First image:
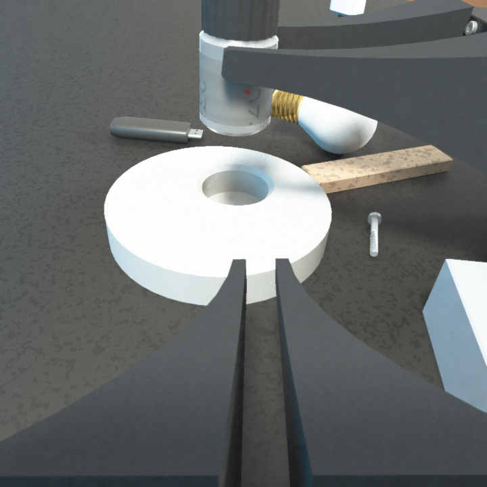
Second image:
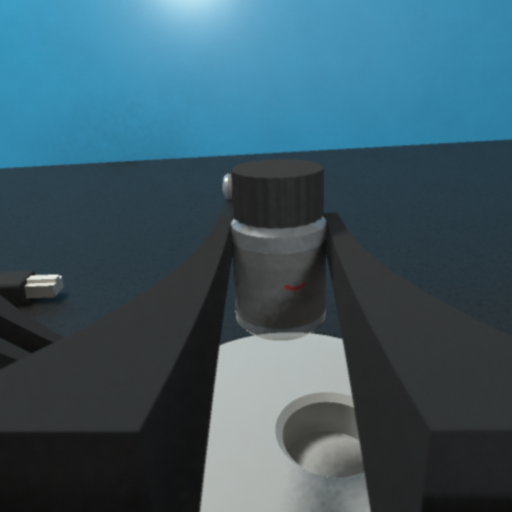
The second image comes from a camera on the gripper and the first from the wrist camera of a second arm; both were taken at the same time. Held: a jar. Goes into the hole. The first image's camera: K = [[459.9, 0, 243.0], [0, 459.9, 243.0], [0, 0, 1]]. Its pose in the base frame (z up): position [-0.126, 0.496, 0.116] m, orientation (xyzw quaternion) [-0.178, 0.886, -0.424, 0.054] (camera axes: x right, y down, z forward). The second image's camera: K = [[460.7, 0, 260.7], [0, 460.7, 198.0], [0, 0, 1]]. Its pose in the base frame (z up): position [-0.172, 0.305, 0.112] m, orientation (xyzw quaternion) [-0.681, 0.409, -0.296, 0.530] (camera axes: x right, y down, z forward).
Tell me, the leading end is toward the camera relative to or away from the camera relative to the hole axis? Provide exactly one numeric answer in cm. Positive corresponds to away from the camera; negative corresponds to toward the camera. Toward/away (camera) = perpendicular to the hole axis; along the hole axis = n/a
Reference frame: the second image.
0.2
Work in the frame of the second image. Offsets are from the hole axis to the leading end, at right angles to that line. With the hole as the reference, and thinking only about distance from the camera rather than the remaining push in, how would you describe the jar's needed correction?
Closer to the camera
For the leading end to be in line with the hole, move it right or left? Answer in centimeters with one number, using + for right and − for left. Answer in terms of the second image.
1.4
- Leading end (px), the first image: [234, 122]
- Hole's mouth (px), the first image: [235, 183]
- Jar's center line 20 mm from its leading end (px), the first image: [237, 63]
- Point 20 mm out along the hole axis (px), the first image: [237, 139]
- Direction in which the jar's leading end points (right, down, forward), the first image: [-0.06, 0.77, 0.64]
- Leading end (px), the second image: [280, 320]
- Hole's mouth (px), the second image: [331, 429]
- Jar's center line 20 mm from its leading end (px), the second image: [279, 251]
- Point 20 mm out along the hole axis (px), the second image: [332, 368]
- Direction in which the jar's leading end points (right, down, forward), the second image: [0.03, 0.96, 0.26]
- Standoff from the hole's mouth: 3.3 cm
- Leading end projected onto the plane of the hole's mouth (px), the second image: [282, 422]
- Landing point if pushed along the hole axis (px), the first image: [231, 202]
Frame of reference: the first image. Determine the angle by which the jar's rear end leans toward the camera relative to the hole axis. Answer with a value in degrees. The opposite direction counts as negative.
0
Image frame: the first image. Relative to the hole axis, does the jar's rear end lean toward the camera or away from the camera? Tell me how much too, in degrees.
0°
